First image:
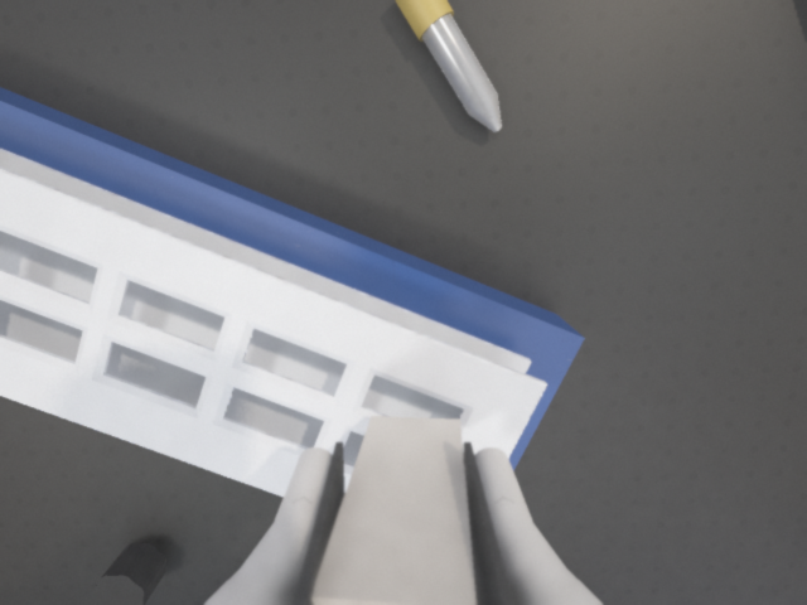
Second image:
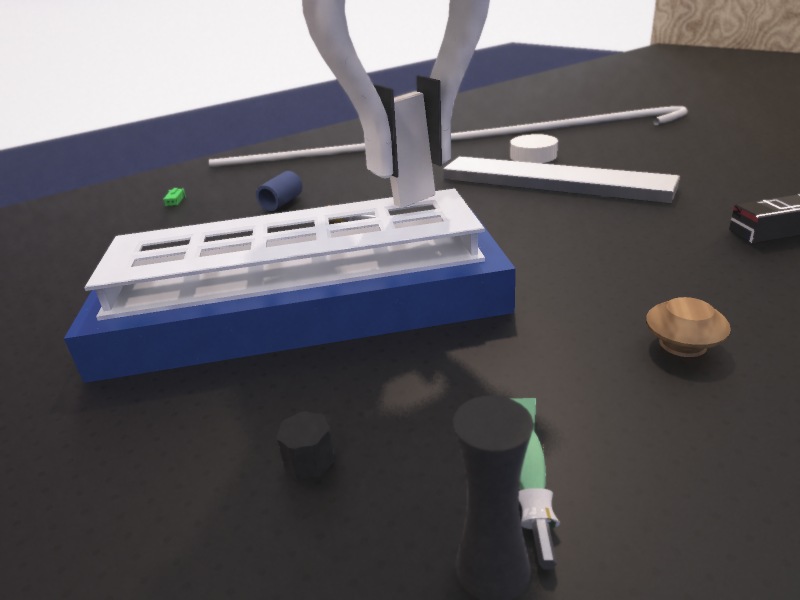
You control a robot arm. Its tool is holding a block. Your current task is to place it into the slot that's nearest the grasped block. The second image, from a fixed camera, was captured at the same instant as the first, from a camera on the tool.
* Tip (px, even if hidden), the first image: (415, 428)
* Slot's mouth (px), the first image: (412, 410)
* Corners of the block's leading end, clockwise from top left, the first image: (374, 417), (457, 420), (456, 440), (374, 436)
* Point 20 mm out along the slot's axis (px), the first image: (412, 463)
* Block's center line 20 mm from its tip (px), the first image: (408, 486)
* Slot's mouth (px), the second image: (411, 207)
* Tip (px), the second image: (415, 200)
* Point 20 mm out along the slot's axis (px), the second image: (408, 165)
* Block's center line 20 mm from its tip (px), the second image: (409, 158)
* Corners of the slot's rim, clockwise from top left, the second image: (387, 207), (432, 201), (436, 207), (390, 214)
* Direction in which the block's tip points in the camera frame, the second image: [0.15, 0.84, 0.51]
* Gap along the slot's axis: 4 mm
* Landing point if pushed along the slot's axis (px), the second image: (415, 208)
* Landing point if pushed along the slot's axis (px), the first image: (415, 419)
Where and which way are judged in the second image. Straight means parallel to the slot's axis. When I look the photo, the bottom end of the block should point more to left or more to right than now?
left
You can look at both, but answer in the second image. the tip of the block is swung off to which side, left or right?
right
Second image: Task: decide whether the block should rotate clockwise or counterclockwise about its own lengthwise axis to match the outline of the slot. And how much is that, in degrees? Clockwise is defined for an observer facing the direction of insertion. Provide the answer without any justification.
22° clockwise
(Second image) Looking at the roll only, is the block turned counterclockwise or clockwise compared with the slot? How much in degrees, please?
22° counterclockwise
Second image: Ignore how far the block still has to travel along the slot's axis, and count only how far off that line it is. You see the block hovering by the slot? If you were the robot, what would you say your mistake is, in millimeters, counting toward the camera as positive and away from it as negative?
+2 mm
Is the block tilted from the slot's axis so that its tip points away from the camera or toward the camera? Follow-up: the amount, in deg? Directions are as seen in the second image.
1° away
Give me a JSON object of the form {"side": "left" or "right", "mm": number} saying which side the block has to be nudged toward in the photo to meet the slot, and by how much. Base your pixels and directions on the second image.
{"side": "left", "mm": 2}
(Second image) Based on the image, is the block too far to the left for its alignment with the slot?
No
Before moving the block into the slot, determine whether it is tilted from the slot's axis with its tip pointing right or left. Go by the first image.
Right
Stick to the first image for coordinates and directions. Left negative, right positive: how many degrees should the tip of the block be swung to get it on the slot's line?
-4°
